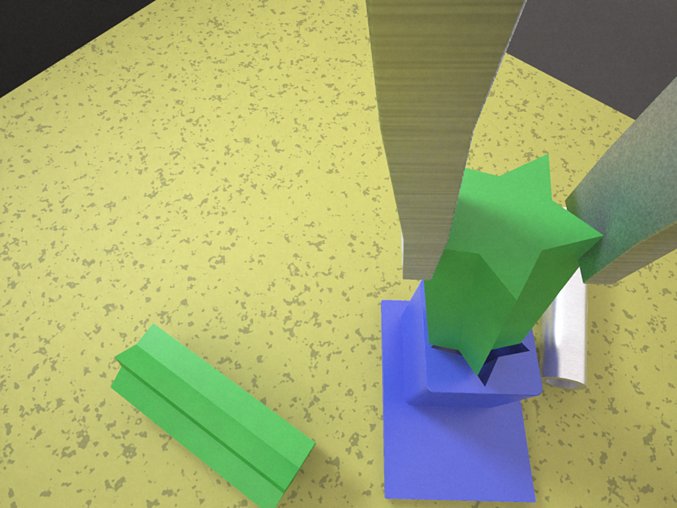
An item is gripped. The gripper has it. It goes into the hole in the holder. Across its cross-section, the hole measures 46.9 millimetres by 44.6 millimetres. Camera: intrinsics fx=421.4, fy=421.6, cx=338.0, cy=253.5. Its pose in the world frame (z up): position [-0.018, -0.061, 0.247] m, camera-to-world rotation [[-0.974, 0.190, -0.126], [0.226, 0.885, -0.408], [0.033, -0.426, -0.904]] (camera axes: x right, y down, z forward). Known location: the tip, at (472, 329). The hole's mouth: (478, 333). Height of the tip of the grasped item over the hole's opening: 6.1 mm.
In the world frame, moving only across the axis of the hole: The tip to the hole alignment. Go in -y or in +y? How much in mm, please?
1 mm +y
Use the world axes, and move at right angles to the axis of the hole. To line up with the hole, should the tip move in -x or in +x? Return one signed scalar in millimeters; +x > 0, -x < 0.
-5
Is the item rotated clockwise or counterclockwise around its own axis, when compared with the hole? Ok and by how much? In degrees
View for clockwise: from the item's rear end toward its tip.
1 degree clockwise
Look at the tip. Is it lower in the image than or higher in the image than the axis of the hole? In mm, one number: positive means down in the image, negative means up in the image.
0
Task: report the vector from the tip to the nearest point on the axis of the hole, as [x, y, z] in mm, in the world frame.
[-4.8, 1.2, 0.0]
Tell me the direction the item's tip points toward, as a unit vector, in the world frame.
[-0.24, 0.05, -0.97]
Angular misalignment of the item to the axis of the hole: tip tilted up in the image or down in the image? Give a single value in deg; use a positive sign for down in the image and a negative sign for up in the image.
0
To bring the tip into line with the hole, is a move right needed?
yes
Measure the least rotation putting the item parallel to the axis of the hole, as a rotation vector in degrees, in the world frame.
[-3, -14, 0]
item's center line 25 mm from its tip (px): (476, 314)
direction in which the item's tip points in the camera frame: [0.21, 0.41, 0.89]
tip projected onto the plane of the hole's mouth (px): (468, 333)
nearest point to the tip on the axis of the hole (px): (483, 329)
